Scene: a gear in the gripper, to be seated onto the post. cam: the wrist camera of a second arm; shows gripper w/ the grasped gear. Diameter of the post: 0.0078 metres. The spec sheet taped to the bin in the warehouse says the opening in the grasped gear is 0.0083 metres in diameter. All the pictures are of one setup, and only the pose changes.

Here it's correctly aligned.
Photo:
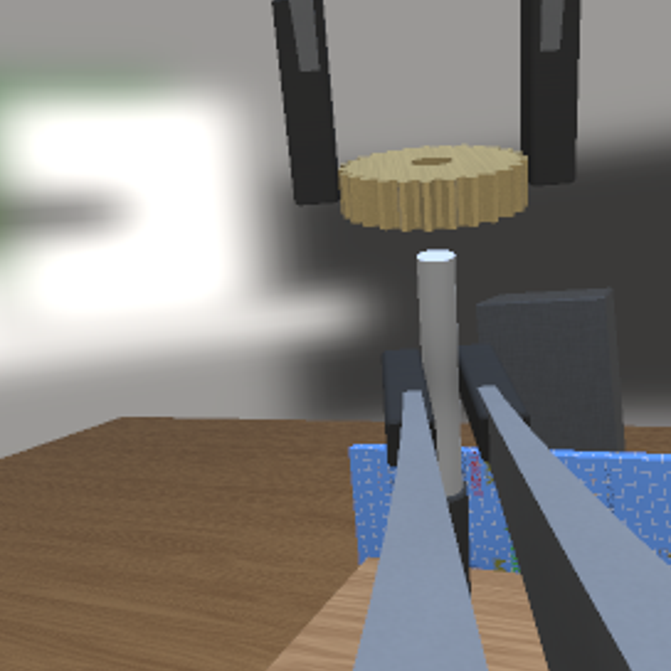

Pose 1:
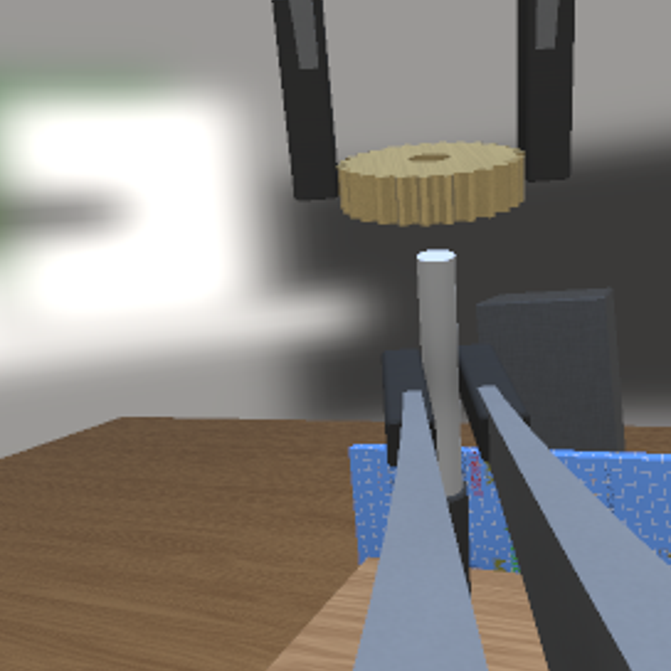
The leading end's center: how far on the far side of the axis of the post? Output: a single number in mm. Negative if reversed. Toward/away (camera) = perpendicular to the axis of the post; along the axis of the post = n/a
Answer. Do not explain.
+2.5
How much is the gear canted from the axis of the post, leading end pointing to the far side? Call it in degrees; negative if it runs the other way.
0.0

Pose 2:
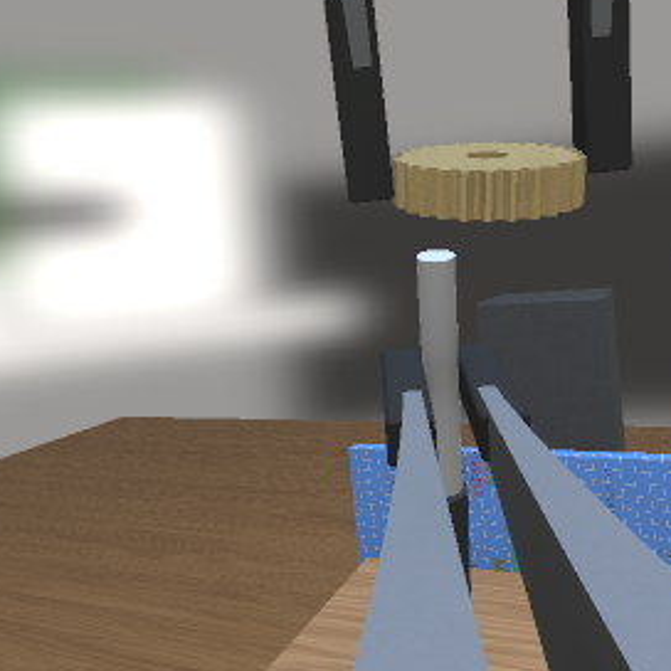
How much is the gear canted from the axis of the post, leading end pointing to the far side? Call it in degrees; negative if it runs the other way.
-1.8
